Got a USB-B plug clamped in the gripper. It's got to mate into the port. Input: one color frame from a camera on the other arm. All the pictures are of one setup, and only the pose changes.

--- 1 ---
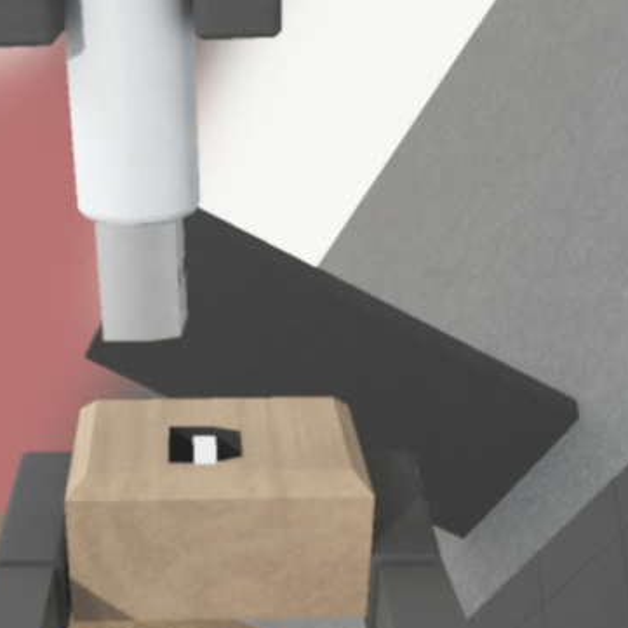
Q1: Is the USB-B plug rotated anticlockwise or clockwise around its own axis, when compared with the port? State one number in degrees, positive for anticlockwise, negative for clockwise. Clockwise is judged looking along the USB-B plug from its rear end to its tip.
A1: -6.4
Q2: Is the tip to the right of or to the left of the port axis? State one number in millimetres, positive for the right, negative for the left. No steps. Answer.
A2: -6
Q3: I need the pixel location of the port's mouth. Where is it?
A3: (205, 444)
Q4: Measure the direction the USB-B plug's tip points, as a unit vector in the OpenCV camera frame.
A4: [0.03, 0.92, 0.40]

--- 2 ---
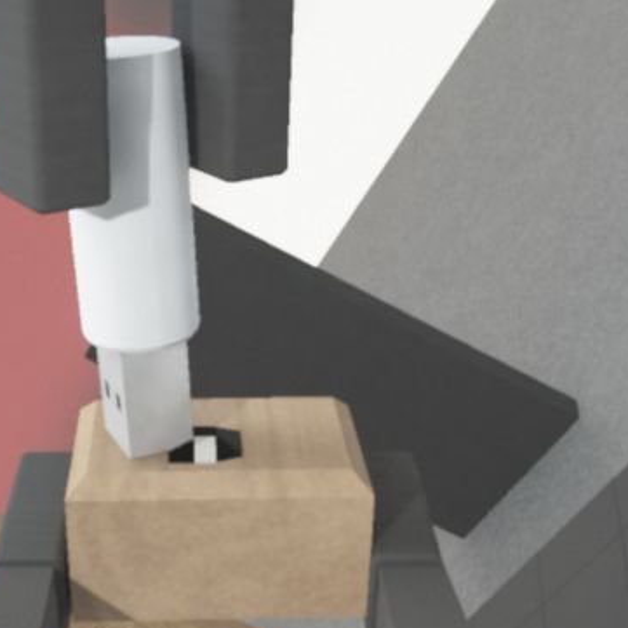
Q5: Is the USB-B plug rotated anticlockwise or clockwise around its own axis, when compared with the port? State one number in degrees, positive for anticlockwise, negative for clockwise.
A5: 21.5
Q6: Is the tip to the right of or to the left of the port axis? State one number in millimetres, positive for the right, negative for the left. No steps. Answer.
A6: -6
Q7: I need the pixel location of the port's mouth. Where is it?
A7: (205, 444)
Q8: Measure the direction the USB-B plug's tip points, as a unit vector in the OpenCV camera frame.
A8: [0.05, 0.90, 0.44]

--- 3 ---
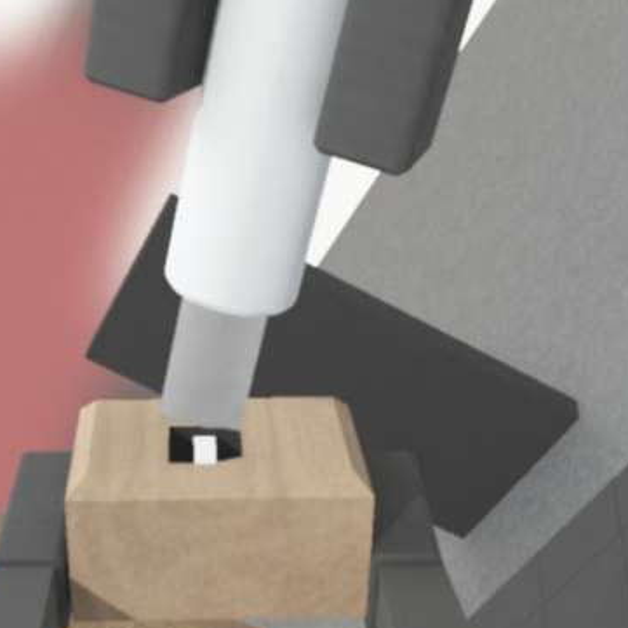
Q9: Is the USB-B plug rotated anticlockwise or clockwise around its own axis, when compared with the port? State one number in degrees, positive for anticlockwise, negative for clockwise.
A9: -7.8
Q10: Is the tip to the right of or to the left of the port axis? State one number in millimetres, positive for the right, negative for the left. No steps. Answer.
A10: 0
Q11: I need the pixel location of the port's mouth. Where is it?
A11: (205, 444)
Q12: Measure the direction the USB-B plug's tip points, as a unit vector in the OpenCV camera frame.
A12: [-0.20, 0.85, 0.48]

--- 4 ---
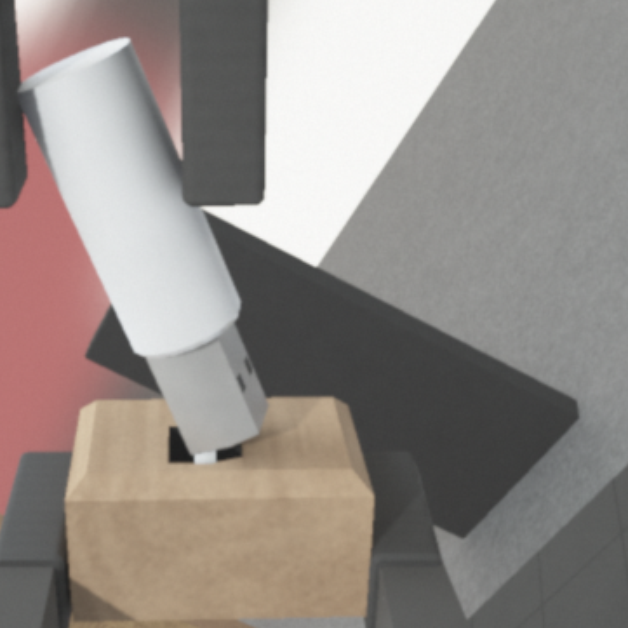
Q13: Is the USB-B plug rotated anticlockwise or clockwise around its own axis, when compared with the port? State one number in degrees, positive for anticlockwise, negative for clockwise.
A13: -15.2
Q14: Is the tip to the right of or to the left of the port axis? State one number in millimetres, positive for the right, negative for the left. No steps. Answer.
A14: 3
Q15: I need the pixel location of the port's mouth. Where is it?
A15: (205, 444)
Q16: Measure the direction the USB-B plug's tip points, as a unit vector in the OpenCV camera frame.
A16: [0.37, 0.83, 0.41]

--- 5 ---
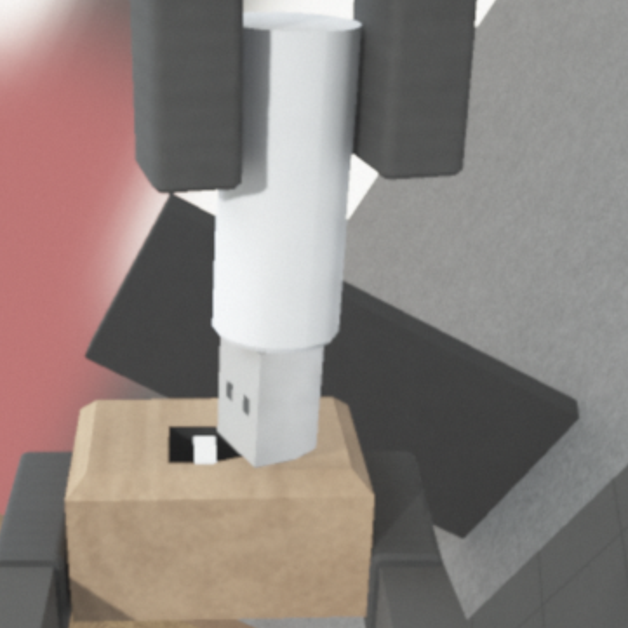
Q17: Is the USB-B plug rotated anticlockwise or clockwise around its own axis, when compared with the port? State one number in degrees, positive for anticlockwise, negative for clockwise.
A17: 24.2
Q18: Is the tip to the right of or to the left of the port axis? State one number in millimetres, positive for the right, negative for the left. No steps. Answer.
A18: 6
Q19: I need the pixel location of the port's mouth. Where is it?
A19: (205, 444)
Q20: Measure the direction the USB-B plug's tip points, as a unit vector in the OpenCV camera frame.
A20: [-0.03, 0.90, 0.43]
